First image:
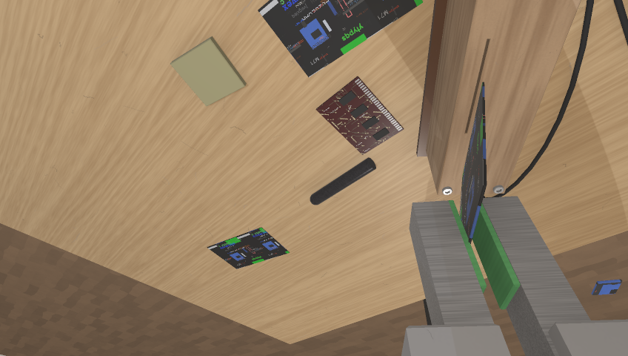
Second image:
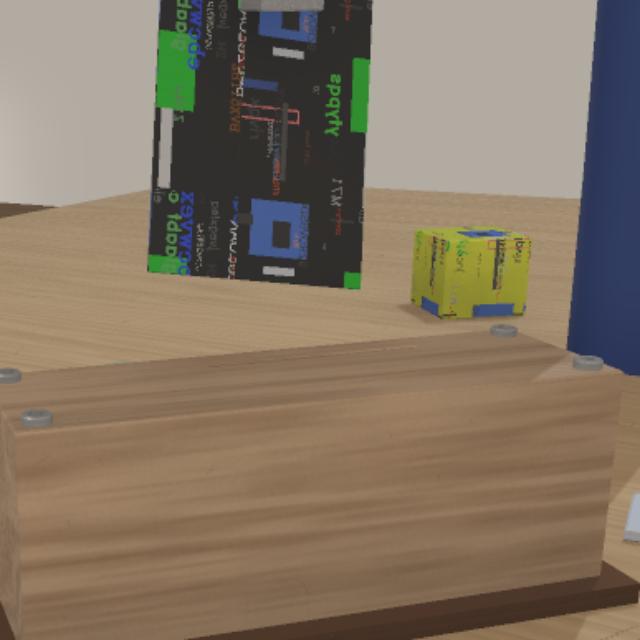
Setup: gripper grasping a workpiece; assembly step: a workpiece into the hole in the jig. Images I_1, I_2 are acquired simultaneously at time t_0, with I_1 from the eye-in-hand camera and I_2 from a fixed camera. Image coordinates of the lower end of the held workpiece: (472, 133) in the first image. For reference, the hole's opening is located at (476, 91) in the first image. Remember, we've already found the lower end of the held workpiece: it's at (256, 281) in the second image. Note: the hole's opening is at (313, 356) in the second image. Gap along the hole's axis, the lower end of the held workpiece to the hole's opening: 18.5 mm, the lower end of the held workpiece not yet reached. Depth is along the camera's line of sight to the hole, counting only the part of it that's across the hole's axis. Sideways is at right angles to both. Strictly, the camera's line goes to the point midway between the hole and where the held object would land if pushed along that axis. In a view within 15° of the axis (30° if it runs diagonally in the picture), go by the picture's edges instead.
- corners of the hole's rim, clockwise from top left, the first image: (486, 41), (489, 41), (467, 131), (465, 132)
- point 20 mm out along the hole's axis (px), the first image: (487, 111)
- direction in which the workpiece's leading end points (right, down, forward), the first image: [0.37, -0.56, 0.74]
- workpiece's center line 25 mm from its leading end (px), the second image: (261, 176)
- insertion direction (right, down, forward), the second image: [0.02, 0.96, 0.29]
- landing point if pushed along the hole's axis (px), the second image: (255, 356)
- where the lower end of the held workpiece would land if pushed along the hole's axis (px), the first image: (463, 113)
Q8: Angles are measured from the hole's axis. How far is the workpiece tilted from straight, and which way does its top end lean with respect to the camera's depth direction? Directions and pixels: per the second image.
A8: 19 degrees, top end away from the camera
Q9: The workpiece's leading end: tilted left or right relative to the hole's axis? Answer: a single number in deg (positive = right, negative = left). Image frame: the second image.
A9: -1
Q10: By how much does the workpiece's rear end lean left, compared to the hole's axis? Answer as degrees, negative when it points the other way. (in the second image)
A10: -1
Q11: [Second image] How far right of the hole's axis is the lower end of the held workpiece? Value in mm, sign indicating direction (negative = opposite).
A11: -14.0
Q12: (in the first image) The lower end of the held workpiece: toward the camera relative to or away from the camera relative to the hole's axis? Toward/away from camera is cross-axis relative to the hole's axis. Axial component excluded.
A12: away
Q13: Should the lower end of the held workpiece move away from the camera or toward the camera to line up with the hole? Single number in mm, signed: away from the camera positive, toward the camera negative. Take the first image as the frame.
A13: -9.7
